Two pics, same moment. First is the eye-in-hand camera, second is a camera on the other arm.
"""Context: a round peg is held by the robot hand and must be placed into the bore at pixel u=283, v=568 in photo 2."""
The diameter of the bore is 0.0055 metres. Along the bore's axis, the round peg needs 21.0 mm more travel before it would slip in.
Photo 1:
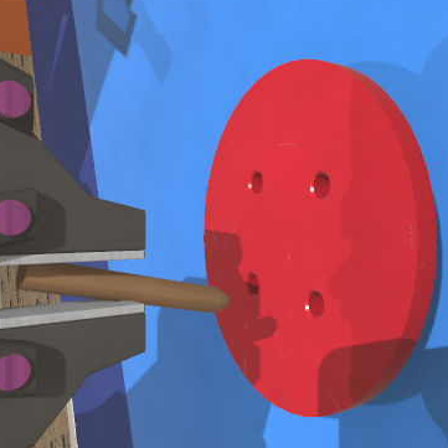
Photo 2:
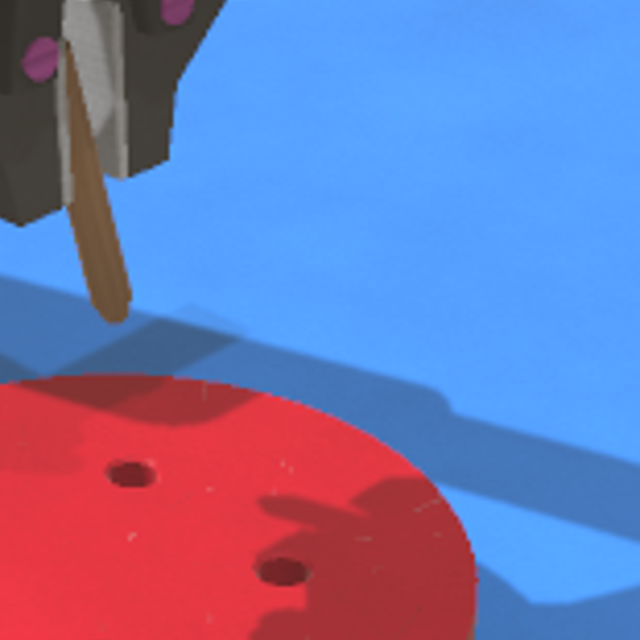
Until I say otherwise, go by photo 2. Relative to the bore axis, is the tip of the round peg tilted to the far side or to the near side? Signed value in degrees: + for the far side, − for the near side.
+7

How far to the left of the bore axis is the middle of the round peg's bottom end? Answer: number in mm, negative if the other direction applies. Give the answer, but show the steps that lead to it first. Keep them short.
Tip at x=116, y=317, bore at x=283, y=568
Gap along the axis ≈ 21.0 mm
Pushed straight in, it lands at x=117, y=480
Its miss has a component of 166.3 px left
Scale that way ≈ 9.1 px/mm
Offset = 166.3 / 9.1 = 18.3 mm
Final answer: +18.3

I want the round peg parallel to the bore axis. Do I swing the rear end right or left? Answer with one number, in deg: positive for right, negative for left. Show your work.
Tip at x=116, y=317
20 mm back along its center line: x=78, y=167
If it were straight, that would be at x=115, y=154
The difference has a component of 36.3 px left
At about 9.31 px/mm, that's 36.3 / 9.31 = 3.9 mm
Its rear end leans asin(3.9 / 20) = 11° that way, so its tip points right
Final answer: +11

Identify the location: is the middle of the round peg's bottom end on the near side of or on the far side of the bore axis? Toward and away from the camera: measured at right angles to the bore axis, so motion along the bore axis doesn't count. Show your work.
Photo 2: tip at x=116, y=317, bore at x=283, y=568
Photo 1: tip at x=225, y=301, bore at x=251, y=284
Let g be the gap along the axis, d the offset away from photo 2's camera, and s the offset to the right in photo 2
s ≈ -18.3 mm
In photo 2 it looks 26.3 mm out along the axis: 0.83 g + 0.56 d + 0.02 s = 26.3
In photo 1 it looks 5.1 mm out along the axis: 0.85 g - 0.31 d + 0.43 s = 5.1
Solving: g = 21.2 mm, d = 16.2 mm
Final answer: Far side
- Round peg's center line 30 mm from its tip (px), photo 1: x=58, y=278
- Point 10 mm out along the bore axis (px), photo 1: x=214, y=287
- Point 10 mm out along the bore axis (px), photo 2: x=284, y=488
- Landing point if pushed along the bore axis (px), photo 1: x=314, y=292
